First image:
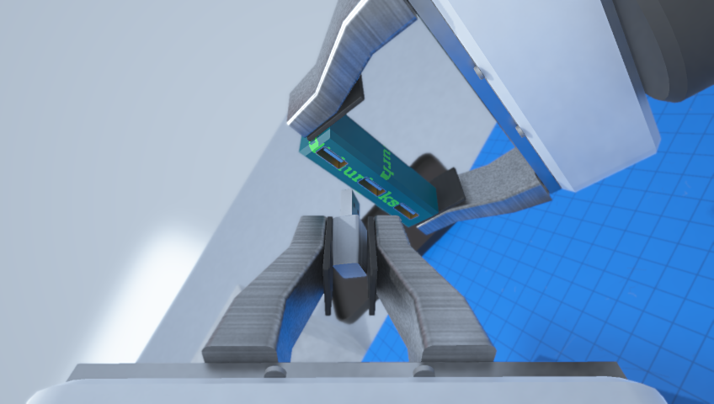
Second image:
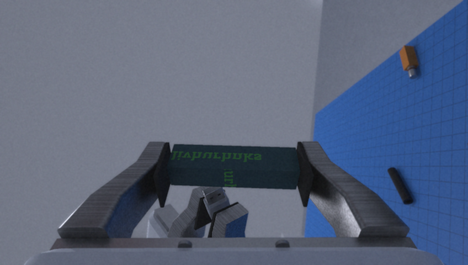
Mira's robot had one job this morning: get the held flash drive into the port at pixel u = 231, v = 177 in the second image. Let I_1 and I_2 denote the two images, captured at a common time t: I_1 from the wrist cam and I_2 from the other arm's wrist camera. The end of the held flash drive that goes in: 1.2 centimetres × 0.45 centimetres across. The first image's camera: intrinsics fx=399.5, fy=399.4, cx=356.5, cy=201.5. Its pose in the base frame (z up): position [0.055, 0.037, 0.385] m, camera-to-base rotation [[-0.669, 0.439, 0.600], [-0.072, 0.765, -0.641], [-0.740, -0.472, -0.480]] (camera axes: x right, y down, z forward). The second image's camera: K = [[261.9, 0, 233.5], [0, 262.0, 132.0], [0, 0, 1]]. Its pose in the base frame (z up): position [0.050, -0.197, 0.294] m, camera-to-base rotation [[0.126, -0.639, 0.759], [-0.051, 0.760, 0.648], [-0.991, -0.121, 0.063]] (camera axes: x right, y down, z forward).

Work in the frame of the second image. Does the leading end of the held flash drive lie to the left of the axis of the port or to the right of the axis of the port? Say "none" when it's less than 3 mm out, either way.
Left

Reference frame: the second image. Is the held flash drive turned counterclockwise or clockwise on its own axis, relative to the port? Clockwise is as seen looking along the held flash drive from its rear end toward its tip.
Clockwise

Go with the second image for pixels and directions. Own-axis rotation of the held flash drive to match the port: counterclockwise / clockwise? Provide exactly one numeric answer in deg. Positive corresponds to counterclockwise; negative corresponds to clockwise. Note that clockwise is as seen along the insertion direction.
+28.6

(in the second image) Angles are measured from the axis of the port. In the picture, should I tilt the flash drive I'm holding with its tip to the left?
No

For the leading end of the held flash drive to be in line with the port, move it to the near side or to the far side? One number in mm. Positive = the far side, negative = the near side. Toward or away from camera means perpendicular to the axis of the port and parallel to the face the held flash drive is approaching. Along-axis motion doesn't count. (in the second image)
-2.1

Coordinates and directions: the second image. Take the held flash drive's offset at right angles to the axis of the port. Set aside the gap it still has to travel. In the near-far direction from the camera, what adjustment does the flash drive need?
Move it nearer the camera.

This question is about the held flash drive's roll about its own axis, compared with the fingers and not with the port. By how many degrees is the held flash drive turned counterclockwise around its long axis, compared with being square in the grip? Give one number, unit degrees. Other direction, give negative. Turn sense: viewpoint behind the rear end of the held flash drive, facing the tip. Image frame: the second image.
+16.0

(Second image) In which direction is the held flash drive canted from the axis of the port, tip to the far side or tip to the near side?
Near side

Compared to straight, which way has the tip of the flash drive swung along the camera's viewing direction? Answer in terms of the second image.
Toward the camera
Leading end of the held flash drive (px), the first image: (350, 196)
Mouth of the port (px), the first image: (372, 186)
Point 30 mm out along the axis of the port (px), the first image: (371, 247)
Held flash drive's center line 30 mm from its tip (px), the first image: (350, 269)
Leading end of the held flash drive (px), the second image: (212, 188)
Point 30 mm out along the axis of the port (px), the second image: (231, 206)
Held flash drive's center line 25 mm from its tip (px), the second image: (219, 209)
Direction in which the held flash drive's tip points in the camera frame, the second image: [-0.13, -0.72, -0.68]
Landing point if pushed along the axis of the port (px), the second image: (211, 175)
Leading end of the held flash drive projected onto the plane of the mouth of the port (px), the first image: (351, 173)

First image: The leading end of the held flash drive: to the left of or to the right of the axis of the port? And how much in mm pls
Left, 8.7 mm

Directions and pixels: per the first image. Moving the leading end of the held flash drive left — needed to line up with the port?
No
